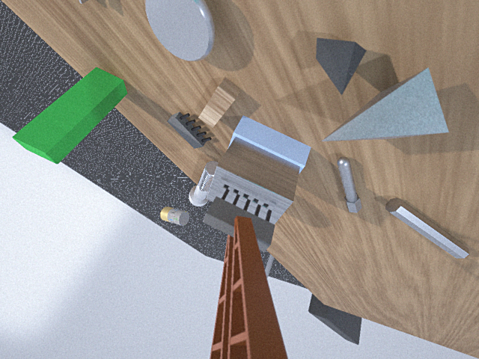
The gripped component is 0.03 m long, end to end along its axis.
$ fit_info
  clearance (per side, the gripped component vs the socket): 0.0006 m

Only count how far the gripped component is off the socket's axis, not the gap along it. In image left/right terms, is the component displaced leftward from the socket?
No

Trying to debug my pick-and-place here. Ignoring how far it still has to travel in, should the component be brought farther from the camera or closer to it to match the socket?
Farther

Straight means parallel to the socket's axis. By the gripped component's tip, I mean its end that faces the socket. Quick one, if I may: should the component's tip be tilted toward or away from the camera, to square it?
Toward

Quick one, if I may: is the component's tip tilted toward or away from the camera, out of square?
Away
